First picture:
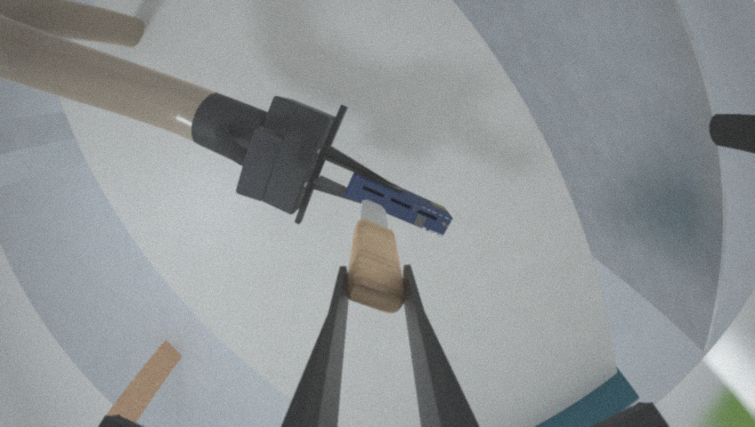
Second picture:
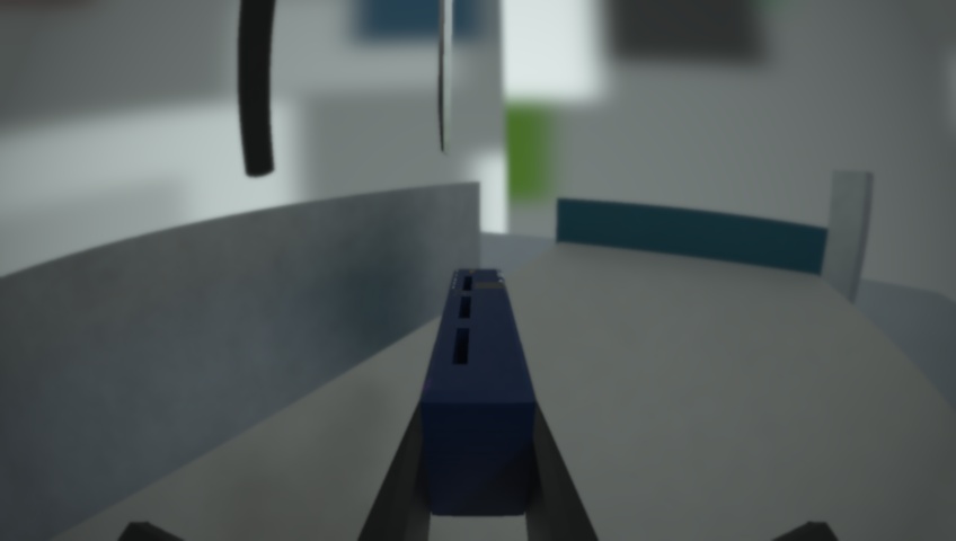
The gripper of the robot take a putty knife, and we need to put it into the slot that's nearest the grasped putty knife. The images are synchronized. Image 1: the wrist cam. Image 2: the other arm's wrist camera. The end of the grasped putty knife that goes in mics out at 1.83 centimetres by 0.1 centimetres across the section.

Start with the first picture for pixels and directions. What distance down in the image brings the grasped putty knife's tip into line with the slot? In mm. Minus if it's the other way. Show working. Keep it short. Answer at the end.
Leading end at (373, 202), slot at (373, 191)
Gap along the axis ≈ 44.2 mm
Pushed straight in, it lands at (373, 188)
Its miss has a component of 3.6 px up in the image
Scale that way ≈ 1.07 px/mm
Offset = 3.6 / 1.07 = 3.4 mm
=> +3.4
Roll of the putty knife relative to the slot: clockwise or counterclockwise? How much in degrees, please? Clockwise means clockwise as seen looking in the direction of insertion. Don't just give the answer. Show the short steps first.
Across its leading end, its midline runs from (367, 199) to (380, 205)
Matched to the slot, that would run from (367, 199) to (380, 205)
So it's rolled about 0°
=> 0 degrees
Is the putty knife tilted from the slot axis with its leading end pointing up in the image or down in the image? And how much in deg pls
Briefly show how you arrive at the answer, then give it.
Leading end at (373, 202)
50 mm back along its center line: (374, 227)
If it were straight, that would be at (374, 227)
The difference has a component of 0.0 px down in the image
At about 1.55 px/mm, that's 0.0 / 1.55 = 0.0 mm
Its tail end leans asin(0.0 / 50) = 0° that way
=> 0 degrees
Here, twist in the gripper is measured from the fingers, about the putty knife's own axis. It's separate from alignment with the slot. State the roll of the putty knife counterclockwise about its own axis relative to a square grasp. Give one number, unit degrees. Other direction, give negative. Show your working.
Across its leading end, its midline runs from (367, 199) to (380, 205)
Square in the fingers, that would run from (366, 202) to (381, 202)
So it's rolled about 26° clockwise
=> -26
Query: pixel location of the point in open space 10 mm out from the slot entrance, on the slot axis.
(373, 194)
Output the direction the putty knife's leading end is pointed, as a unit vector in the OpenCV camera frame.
[-0.02, -0.33, 0.94]
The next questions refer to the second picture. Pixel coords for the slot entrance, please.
(461, 344)
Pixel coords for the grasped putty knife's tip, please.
(445, 153)
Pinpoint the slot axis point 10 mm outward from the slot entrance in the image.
(460, 305)
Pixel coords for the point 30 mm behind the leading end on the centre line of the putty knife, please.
(446, 25)
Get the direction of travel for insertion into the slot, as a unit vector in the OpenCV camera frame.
[0.00, 0.97, 0.23]
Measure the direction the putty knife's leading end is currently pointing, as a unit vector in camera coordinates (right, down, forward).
[0.00, 0.97, 0.23]
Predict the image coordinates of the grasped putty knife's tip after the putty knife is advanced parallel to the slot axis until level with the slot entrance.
(448, 346)
